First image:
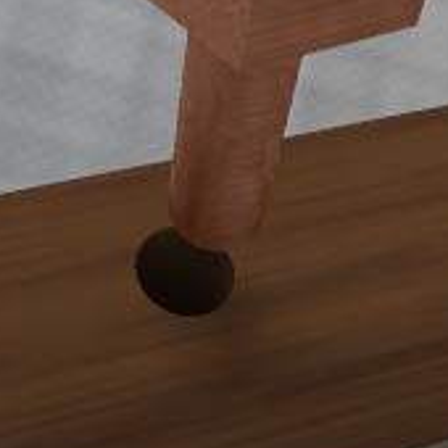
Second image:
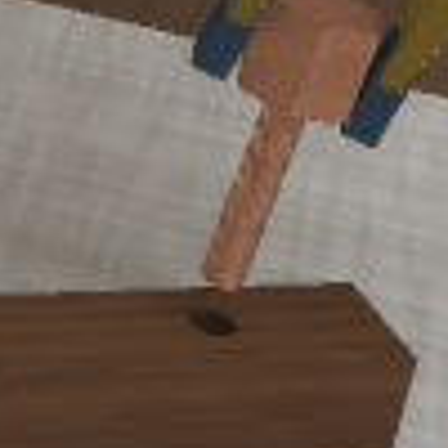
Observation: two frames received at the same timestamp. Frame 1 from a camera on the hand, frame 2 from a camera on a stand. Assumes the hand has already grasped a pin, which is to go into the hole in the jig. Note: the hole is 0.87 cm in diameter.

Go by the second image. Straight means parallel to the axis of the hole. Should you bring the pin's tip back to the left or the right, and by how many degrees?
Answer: The right, 6°
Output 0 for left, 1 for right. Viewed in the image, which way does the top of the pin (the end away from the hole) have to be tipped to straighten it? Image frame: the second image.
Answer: 0
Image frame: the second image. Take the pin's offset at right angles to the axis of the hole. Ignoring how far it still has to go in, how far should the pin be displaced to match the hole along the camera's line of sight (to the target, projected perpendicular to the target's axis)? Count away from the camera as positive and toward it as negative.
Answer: +0.8 mm
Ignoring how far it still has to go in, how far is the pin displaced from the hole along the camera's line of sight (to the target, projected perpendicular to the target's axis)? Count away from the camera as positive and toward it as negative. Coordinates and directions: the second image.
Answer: -0.8 mm
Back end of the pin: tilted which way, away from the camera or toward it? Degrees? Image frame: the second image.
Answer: Away from the camera, 5°
